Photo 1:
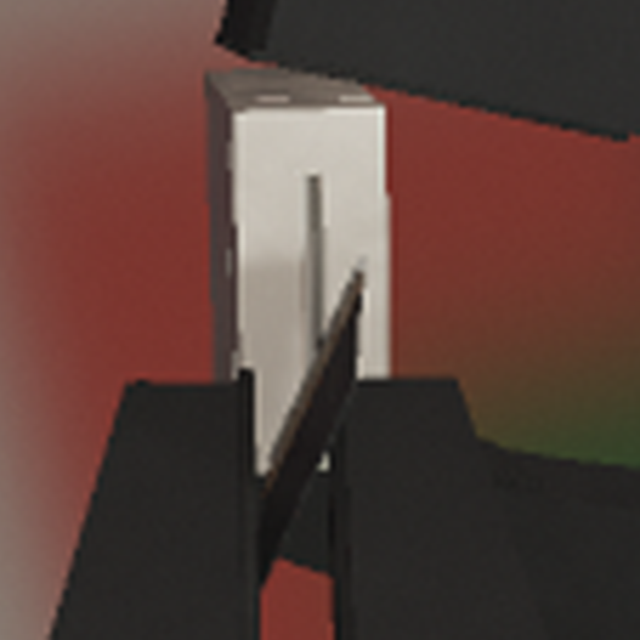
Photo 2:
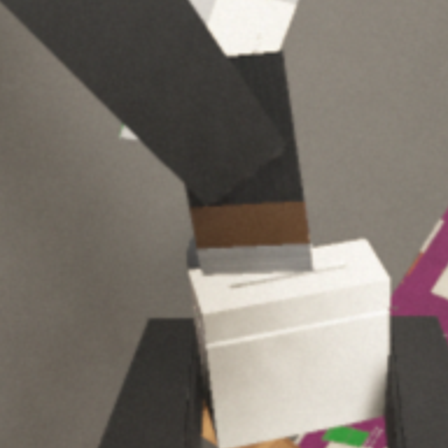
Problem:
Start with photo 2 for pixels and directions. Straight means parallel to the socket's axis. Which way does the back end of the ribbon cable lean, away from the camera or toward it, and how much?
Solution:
Away from the camera, 8 degrees.
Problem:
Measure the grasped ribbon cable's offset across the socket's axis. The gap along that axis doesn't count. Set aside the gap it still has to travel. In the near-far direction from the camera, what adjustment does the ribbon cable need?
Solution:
Move it farther from the camera.
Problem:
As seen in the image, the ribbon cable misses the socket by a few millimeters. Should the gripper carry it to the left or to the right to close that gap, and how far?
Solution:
To the right, 4 mm
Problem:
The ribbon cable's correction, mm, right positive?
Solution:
4 mm
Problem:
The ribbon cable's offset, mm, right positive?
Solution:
-4 mm
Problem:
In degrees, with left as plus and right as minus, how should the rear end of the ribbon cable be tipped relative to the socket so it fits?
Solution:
-5°
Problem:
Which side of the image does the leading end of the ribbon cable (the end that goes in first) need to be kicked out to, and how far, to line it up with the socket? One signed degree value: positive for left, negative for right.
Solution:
5°
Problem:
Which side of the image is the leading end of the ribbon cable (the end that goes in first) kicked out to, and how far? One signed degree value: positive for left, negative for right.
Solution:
-5°
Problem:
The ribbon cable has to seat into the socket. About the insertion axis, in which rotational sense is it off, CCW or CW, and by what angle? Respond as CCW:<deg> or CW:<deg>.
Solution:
CW:24
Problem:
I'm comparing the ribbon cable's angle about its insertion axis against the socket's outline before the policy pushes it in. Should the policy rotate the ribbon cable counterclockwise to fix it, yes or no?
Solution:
Yes.
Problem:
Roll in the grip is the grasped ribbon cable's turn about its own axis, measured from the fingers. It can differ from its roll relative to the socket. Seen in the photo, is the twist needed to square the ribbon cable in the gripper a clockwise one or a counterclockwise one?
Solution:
It's a counterclockwise twist.
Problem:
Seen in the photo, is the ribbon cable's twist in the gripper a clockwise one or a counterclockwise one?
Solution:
It's a clockwise twist.
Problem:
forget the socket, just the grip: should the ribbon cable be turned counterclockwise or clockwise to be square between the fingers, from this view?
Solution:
counterclockwise
